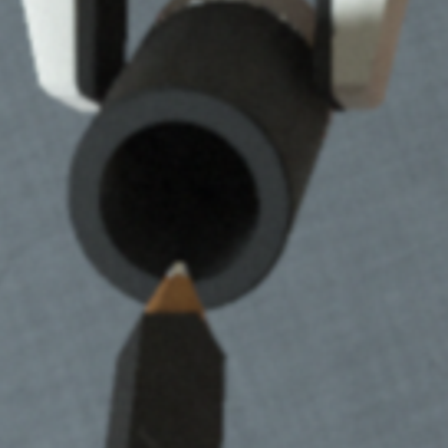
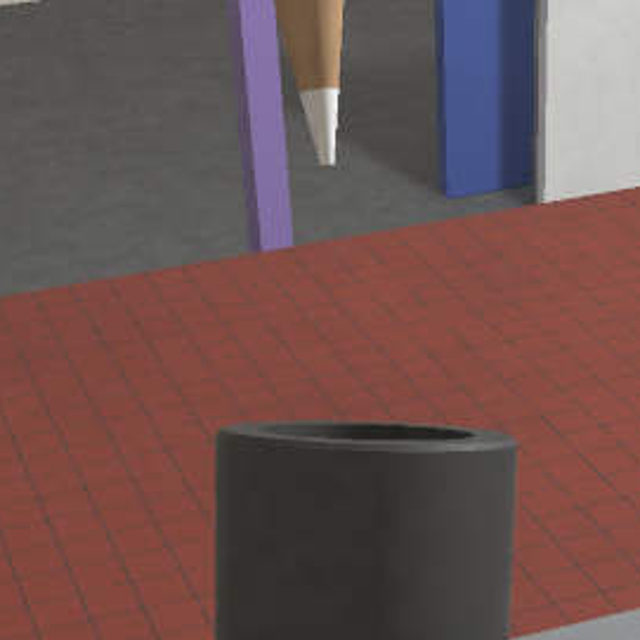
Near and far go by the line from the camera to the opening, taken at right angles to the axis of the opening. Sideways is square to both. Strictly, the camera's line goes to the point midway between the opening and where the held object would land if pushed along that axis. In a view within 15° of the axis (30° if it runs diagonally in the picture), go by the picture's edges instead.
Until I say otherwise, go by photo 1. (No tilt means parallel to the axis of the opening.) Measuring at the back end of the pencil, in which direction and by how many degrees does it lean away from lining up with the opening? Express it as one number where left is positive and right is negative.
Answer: -7°
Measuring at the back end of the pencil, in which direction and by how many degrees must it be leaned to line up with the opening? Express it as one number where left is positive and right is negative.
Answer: +7°
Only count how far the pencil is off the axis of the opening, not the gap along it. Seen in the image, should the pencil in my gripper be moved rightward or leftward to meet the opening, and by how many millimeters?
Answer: Leftward, 2.3 mm
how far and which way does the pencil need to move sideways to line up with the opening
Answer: 2.3 mm left
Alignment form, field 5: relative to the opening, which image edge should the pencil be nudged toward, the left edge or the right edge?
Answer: Left edge
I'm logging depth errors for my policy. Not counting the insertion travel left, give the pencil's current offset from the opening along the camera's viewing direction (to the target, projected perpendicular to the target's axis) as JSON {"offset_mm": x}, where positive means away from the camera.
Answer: {"offset_mm": -1.8}
